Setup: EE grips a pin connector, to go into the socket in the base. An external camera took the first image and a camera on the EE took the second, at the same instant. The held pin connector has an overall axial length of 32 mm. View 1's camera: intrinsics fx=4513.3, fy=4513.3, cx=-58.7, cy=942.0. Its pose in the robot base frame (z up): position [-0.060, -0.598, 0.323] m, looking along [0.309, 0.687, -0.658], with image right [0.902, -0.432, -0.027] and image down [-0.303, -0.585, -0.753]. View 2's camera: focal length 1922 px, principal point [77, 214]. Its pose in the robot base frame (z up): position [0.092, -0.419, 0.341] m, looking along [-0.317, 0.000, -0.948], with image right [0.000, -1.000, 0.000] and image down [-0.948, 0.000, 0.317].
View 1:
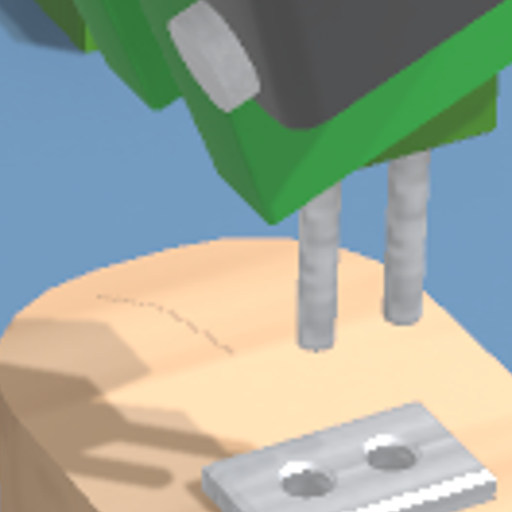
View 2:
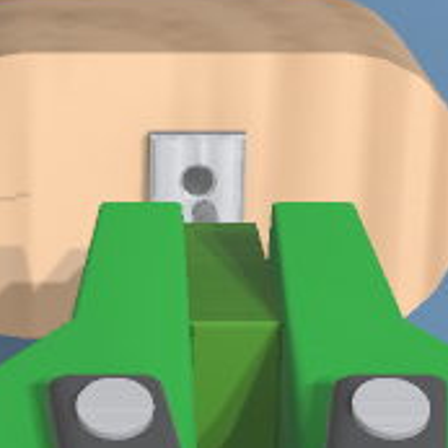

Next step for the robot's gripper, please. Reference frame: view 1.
It's lined up and straight, so push it straight in.
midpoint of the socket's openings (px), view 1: [349, 466]
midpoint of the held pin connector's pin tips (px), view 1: [359, 328]
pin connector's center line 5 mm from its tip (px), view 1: [362, 245]
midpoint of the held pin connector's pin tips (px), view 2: [203, 240]
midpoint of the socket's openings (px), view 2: [197, 210]
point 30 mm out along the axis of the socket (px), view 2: [222, 344]
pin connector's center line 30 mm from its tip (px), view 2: [231, 390]
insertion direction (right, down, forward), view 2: [0.00, -0.32, 0.95]
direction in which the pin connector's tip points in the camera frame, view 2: [0.00, -0.32, 0.95]
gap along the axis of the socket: 0.86 cm
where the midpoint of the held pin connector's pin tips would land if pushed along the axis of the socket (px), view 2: [197, 207]
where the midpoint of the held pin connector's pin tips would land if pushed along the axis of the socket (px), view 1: [353, 465]
